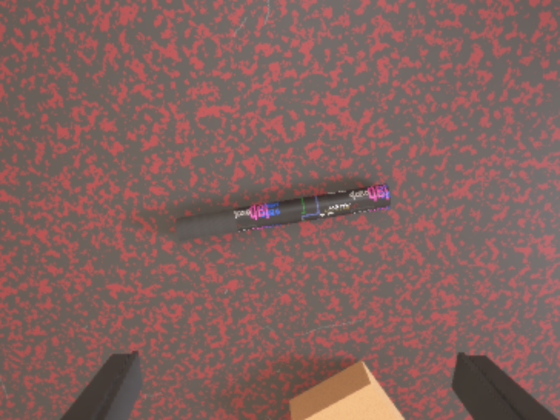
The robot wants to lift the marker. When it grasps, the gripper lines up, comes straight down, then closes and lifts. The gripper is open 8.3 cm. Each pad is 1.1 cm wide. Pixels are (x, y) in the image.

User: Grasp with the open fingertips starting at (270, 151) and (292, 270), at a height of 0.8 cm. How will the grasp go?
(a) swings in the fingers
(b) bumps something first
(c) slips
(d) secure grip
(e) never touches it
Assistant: d
